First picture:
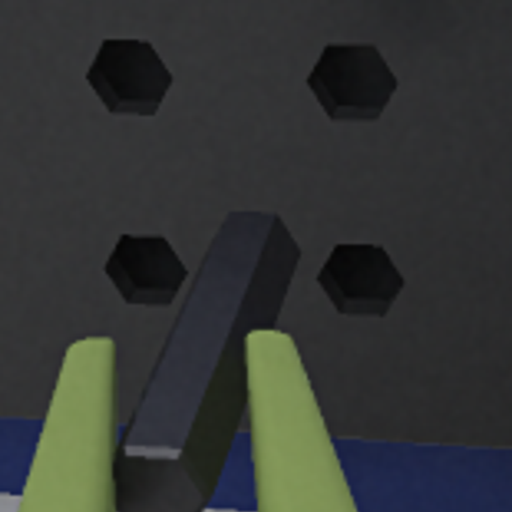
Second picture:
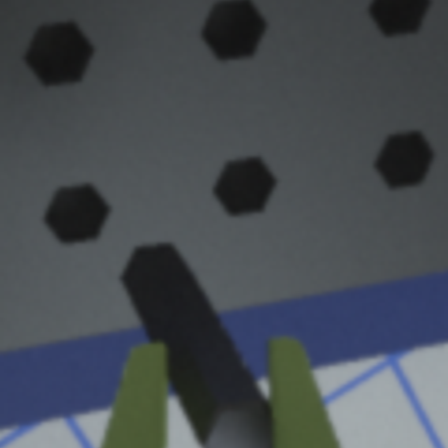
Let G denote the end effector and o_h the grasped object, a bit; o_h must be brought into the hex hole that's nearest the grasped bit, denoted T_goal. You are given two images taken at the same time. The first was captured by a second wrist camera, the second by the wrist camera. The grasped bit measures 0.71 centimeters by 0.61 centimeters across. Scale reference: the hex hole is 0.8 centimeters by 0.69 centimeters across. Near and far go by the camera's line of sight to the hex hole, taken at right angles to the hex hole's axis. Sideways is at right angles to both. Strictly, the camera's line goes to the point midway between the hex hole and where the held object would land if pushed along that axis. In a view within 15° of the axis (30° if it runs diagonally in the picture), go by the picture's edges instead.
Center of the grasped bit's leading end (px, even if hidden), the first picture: (255, 247)
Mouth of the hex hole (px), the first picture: (352, 82)
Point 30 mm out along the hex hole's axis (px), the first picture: (280, 228)
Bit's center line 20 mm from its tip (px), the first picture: (203, 374)
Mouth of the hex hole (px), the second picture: (77, 214)
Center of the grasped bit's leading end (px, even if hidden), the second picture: (154, 271)
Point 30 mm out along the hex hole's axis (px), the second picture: (137, 317)
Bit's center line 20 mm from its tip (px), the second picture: (200, 357)
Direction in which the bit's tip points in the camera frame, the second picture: [-0.24, -0.33, 0.91]
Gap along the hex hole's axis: 0.0268 m
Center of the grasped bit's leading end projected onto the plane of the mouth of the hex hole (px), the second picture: (97, 184)
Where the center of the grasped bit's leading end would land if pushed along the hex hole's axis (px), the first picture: (322, 115)
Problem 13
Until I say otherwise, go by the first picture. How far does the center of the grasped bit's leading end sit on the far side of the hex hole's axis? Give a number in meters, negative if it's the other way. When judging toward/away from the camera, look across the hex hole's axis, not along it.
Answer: 0.0040
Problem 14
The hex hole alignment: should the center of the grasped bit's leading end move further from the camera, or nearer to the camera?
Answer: Nearer
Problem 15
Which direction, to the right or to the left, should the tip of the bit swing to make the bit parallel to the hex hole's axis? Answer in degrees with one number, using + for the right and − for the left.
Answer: 2
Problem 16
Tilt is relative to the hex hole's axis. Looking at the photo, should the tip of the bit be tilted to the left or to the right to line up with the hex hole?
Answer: To the right.
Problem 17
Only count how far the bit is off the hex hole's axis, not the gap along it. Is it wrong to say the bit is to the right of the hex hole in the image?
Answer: Yes
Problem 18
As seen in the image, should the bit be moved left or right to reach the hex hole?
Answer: Right
